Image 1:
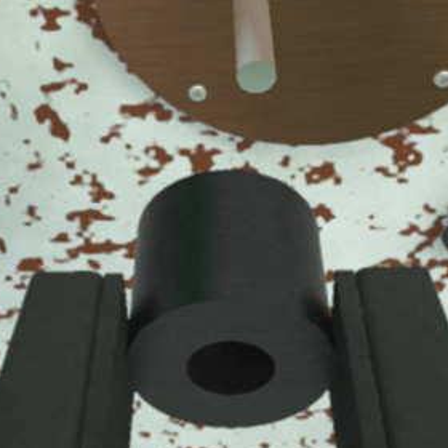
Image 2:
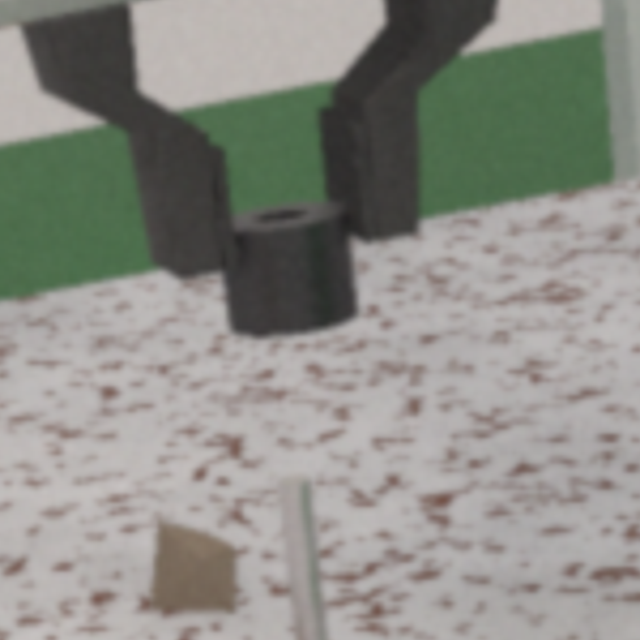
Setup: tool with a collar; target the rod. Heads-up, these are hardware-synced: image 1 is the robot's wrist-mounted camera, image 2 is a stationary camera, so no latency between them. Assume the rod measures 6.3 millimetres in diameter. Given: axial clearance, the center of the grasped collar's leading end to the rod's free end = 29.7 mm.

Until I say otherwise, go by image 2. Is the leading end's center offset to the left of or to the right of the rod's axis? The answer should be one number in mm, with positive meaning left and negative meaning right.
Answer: -3

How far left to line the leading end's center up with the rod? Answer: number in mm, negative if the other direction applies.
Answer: 3

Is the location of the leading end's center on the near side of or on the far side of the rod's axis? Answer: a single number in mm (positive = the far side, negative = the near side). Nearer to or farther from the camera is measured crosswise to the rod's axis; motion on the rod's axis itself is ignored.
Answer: 7

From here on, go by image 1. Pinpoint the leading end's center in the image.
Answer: (227, 234)

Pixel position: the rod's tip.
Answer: (256, 77)

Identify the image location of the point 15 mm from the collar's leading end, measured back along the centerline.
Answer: (229, 324)

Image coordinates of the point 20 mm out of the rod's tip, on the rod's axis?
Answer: (262, 156)

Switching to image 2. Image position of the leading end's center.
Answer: (293, 322)

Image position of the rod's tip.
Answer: (294, 479)

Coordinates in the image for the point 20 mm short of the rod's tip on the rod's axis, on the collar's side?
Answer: (283, 381)

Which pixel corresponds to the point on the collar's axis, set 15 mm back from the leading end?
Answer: (284, 247)

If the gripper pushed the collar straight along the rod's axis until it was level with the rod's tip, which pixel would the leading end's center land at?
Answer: (309, 467)

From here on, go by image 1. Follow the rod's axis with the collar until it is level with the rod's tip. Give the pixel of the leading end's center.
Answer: (224, 106)
